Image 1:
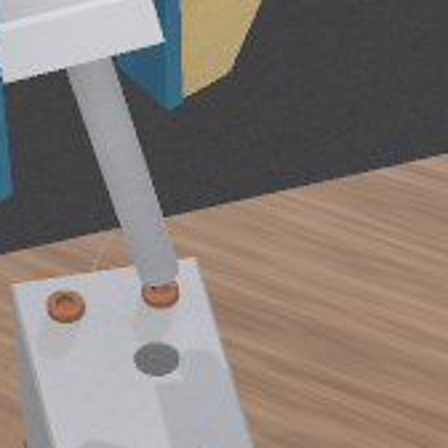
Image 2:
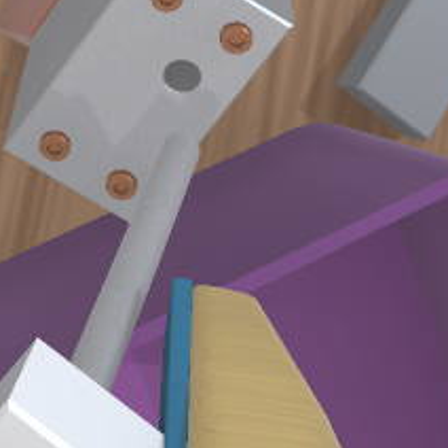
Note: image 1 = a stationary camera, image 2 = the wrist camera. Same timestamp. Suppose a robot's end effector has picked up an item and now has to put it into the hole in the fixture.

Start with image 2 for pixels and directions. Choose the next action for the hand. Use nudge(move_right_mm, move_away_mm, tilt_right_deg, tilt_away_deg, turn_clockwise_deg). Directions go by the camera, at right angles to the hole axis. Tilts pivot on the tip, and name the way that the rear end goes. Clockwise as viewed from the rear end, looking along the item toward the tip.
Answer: nudge(-0.5, -0.3, 12, 1, 0)
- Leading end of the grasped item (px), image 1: [158, 269]
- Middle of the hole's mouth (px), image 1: [157, 358]
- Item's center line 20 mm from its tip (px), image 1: [122, 162]
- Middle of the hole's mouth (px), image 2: [182, 76]
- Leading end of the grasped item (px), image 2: [181, 148]
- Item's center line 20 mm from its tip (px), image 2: [139, 253]
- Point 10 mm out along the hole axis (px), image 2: [179, 121]
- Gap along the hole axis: 15 mm
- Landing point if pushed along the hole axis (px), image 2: [185, 78]
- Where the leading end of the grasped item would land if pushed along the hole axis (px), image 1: [161, 357]

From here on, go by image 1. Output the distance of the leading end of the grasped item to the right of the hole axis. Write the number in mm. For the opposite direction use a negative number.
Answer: +1

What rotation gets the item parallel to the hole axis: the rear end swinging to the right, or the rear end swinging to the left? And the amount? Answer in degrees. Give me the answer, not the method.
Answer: Right, 9 deg

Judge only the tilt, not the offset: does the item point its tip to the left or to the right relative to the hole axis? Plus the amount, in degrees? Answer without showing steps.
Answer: Right, 9 deg
